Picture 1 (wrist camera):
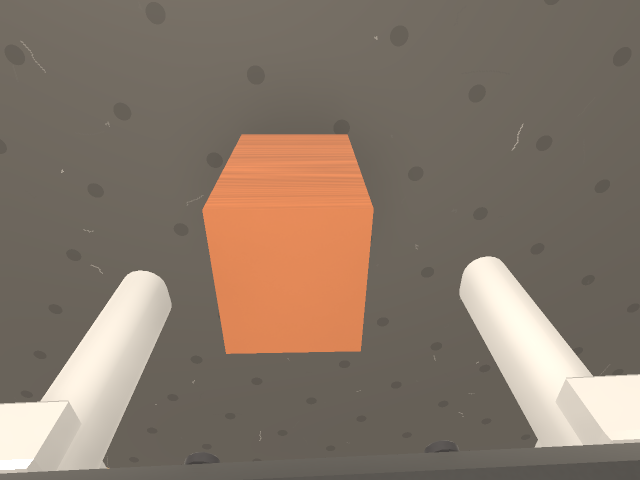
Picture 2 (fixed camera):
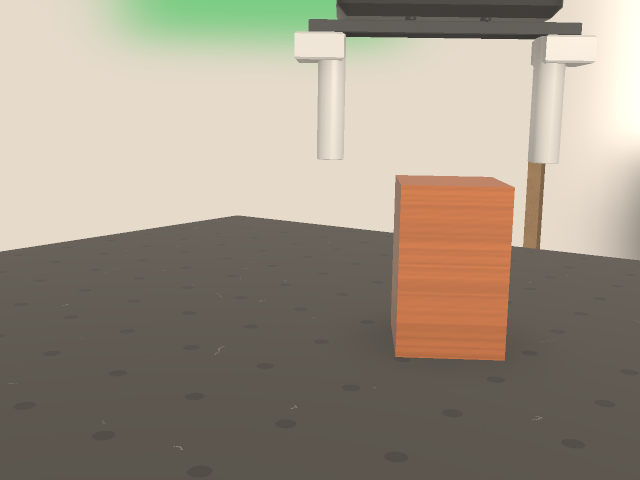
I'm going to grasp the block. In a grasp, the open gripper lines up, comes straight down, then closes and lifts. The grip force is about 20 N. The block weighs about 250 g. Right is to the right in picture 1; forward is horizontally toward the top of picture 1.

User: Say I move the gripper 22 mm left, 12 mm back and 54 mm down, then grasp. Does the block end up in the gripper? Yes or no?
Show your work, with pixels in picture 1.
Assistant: Open fingertips: [161, 239] and [365, 231]
Their height above the table: 41 mm
Way in: clear.
The fingers overlap it by 43 mm from their tips.
Width at the pads: 52 mm
Once gripped, the pads press on it head-on.
Weight: about 250 g
Center of mass: [294, 230], 3 mm horizontally from the middle of where it's gripped
The pads can hold that.
Answer: Yes

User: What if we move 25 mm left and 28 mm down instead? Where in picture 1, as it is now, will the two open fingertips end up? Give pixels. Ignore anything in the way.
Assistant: [125, 247] and [370, 238]

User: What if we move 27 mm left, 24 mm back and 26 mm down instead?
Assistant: [133, 301] and [361, 292]

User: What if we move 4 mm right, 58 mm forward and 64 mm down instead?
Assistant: [200, 68] and [439, 60]

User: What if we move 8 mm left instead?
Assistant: [144, 294] and [436, 282]

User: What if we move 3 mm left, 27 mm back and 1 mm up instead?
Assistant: [174, 357] and [438, 345]

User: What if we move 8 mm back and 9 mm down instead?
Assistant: [182, 295] and [447, 284]

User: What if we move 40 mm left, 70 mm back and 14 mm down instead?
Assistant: [119, 401] and [329, 391]

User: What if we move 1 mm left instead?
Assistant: [167, 293] and [459, 281]
